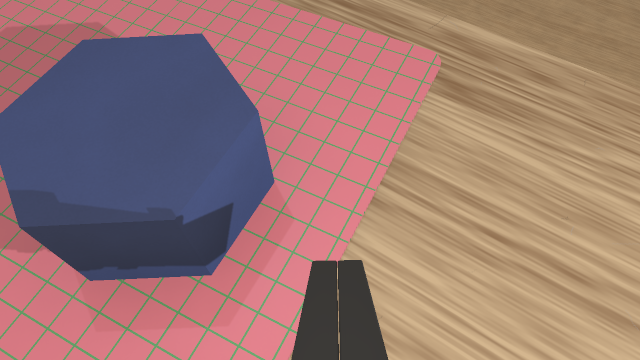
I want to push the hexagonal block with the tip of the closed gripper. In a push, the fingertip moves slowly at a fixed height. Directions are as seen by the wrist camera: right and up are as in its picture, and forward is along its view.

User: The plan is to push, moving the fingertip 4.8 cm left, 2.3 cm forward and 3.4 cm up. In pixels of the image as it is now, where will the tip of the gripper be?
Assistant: (182, 169)

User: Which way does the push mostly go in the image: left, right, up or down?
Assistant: left

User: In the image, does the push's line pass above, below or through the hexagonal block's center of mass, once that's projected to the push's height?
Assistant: Through it

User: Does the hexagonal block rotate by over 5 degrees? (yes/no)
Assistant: no

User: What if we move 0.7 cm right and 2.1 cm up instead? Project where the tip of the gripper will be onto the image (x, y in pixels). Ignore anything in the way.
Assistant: (363, 216)

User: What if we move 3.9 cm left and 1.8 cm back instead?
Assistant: (171, 313)

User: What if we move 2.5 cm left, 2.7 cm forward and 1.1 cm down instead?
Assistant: (259, 308)

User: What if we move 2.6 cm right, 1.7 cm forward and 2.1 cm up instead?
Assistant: (419, 210)

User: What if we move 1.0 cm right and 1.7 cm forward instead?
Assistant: (370, 281)
